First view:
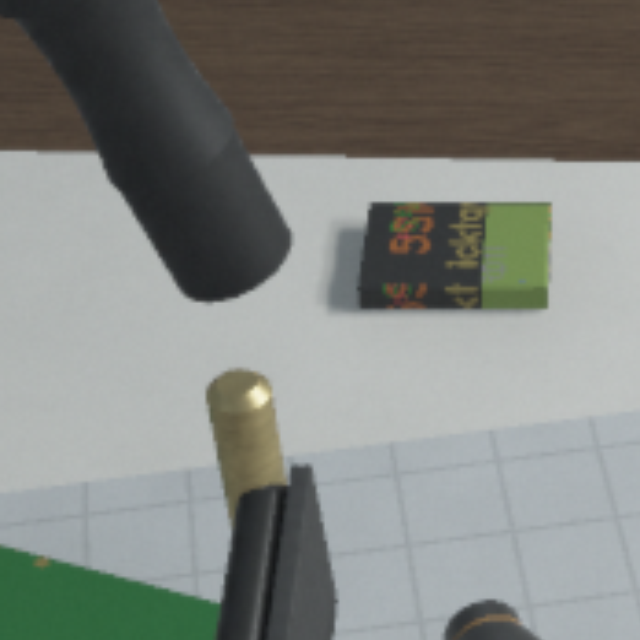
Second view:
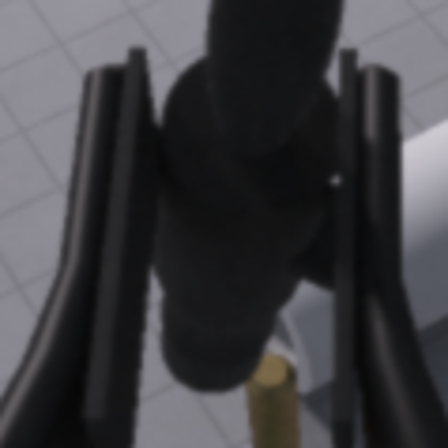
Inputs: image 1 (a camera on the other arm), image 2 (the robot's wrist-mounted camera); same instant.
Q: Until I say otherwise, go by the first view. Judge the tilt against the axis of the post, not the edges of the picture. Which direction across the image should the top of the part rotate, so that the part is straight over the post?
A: Right
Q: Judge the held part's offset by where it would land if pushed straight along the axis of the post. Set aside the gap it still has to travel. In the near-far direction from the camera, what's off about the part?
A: It's too far from the camera.
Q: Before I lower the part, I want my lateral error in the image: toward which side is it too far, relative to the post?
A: The right.
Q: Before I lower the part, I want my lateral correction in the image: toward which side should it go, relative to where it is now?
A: The left.
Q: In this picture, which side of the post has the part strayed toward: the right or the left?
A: It has strayed toward the right.
